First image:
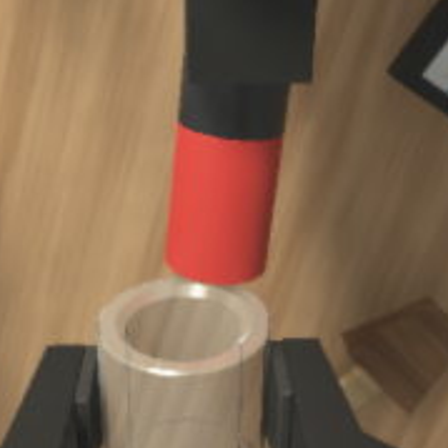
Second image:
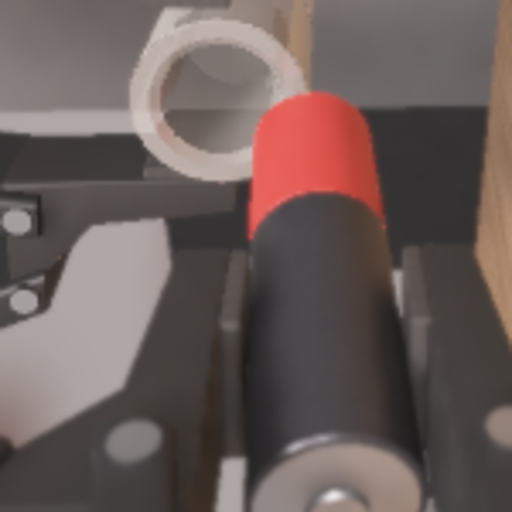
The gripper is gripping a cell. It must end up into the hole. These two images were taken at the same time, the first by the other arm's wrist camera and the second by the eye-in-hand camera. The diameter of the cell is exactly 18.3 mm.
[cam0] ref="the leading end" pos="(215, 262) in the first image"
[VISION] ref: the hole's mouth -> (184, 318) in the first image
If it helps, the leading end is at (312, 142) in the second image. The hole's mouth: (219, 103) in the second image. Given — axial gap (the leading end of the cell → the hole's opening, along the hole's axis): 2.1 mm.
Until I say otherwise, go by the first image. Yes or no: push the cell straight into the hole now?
No. Tilt the cell's tail end 6° to the left and 3° toward the viewer, pivoting on its leading end. Move the cell 5.2 mm to the left and 14.7 mm toward the viewer. Then guide it straight in.
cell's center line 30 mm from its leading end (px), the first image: (233, 100)
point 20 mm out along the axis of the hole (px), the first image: (183, 205)
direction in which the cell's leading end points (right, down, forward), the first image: [-0.11, 0.95, 0.28]
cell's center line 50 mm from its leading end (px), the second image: (328, 388)
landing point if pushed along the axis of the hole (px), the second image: (312, 135)
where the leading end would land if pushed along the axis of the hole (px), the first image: (215, 273)
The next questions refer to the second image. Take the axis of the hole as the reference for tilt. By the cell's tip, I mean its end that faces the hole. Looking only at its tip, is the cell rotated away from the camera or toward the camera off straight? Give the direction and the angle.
Toward the camera, 5°
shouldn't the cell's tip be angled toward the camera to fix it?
no
